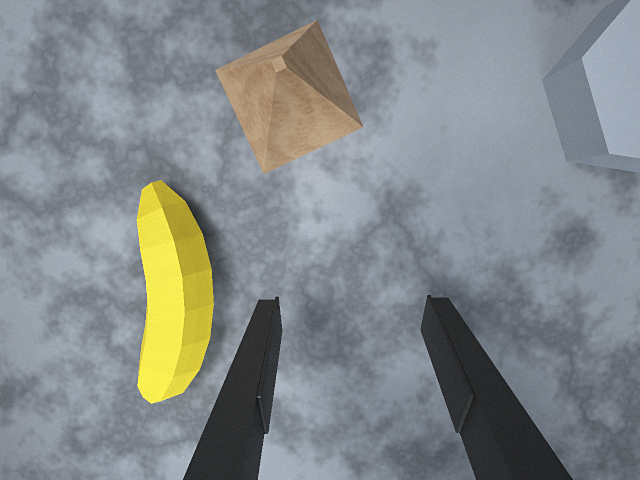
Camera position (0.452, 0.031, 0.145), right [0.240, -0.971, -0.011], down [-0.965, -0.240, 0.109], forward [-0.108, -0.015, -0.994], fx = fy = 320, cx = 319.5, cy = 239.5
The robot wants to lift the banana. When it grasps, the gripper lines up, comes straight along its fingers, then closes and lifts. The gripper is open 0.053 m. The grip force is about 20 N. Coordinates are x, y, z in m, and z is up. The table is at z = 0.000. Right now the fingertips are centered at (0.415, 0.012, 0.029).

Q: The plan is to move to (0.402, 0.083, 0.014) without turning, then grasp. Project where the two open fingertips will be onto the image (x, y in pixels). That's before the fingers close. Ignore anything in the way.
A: (114, 292) and (239, 291)

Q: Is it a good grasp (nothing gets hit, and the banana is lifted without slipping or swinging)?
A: Yes.
